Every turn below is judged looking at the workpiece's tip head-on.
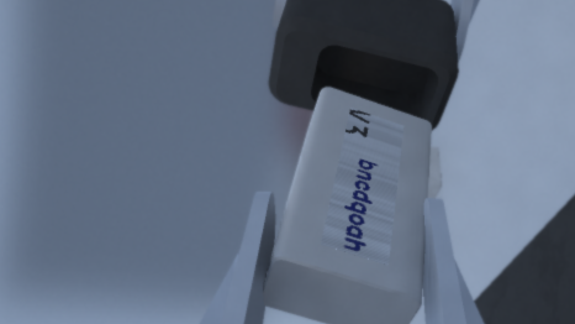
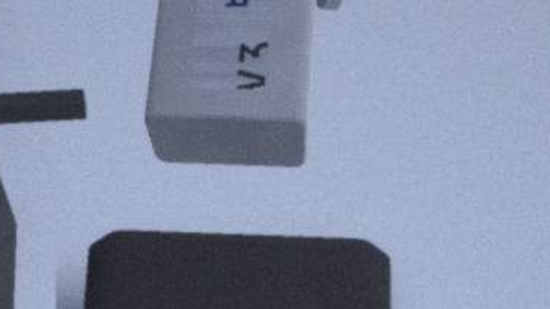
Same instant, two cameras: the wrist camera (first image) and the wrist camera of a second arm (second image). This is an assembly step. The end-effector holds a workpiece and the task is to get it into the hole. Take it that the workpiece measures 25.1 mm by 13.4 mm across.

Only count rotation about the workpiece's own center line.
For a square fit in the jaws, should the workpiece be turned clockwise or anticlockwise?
Clockwise
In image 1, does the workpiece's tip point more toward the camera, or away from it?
Away
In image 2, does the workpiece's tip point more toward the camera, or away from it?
Toward
